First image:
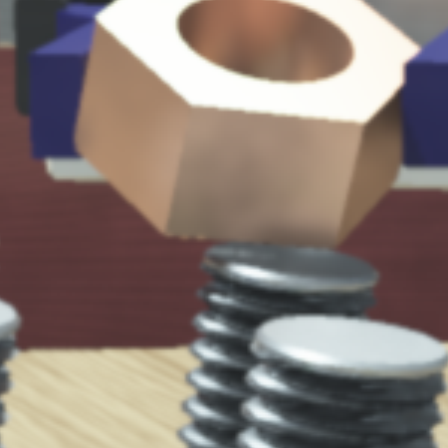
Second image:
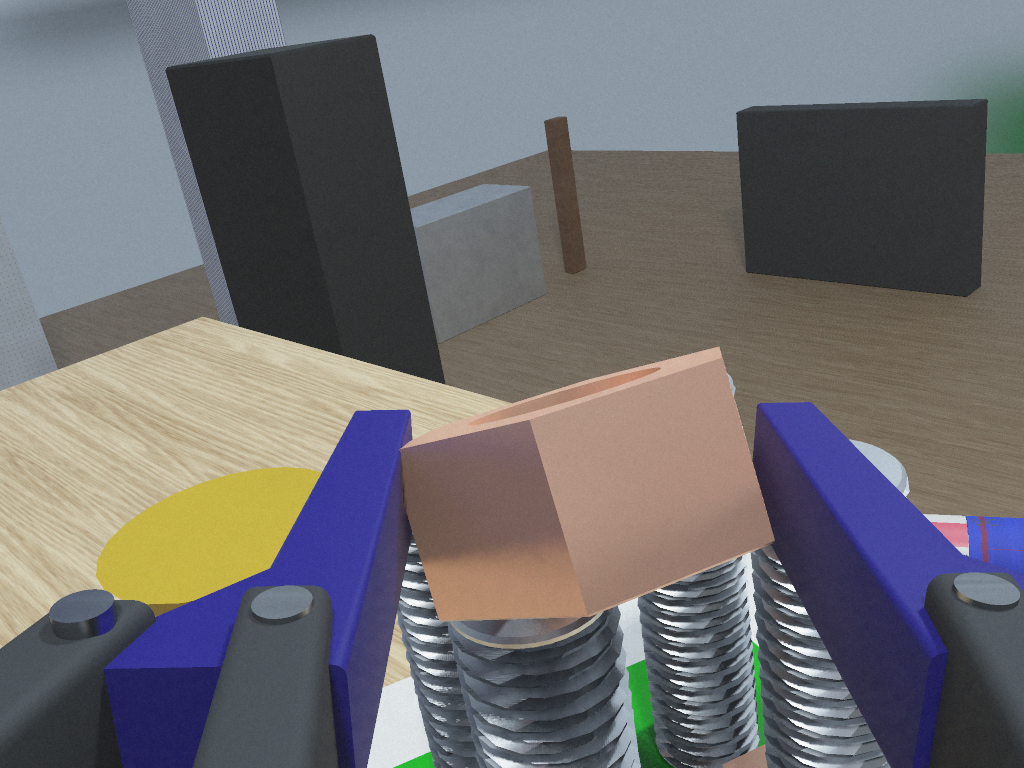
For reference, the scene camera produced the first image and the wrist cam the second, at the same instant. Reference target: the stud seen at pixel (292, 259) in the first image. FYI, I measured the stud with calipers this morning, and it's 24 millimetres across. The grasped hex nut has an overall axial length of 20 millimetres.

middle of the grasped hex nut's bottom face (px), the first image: (238, 165)
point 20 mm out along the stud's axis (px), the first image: (314, 112)
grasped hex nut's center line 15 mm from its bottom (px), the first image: (258, 72)
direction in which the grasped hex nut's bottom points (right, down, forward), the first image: [-0.27, 0.86, 0.42]
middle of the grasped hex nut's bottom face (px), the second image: (611, 557)
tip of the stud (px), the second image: (527, 585)
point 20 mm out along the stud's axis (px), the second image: (504, 455)
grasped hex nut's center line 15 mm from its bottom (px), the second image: (576, 438)
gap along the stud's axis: 9.5 mm
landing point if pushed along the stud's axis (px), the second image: (619, 621)
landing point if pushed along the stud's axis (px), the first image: (228, 233)

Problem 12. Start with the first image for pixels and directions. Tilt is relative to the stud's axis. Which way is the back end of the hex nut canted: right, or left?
It's canted right.

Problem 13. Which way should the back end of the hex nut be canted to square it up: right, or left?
It should be canted left.

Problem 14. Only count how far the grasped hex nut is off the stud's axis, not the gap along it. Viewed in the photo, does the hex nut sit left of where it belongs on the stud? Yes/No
Yes

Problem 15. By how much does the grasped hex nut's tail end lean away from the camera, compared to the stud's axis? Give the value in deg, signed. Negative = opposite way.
-22

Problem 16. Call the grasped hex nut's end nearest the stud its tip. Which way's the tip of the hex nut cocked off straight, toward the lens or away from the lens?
Away

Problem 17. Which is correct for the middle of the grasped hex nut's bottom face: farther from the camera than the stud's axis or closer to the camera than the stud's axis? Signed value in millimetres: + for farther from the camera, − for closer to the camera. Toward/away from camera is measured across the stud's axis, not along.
12.5

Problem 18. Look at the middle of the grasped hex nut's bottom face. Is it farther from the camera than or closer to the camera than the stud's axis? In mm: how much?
12.5 mm farther

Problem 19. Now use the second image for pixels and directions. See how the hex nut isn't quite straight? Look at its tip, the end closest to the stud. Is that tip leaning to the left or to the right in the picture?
Right
